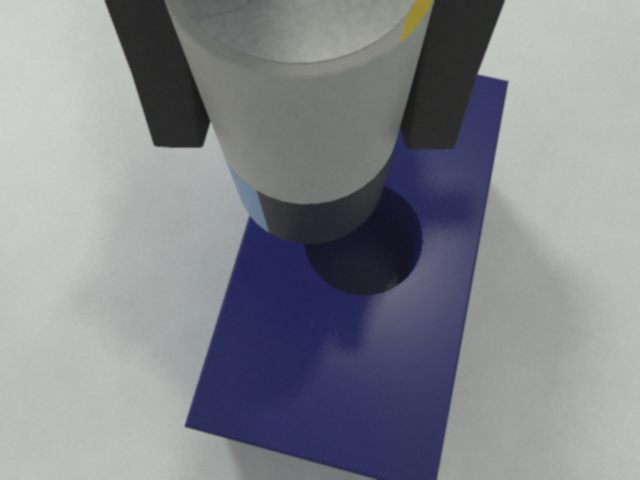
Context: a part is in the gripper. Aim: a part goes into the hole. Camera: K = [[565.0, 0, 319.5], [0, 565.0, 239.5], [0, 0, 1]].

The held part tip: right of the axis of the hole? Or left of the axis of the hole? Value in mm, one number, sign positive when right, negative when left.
-11.8
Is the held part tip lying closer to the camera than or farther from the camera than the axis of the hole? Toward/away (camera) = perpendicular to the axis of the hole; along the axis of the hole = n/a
Closer
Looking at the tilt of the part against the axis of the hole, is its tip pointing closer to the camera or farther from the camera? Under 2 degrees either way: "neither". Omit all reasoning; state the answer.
neither
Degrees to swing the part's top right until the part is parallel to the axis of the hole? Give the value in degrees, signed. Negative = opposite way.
0
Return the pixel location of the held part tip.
(310, 173)
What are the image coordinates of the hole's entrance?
(363, 236)
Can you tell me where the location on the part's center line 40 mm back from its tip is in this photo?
(302, 24)
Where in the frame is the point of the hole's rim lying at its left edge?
(303, 231)
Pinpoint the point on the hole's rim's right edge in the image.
(422, 242)
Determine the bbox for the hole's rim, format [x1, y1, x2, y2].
[304, 182, 422, 295]
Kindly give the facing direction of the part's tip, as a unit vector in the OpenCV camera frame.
[0.00, 0.29, 0.96]
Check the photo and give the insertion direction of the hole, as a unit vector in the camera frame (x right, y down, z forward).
[0.00, 0.29, 0.96]
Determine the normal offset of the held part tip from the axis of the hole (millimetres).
11.9 mm
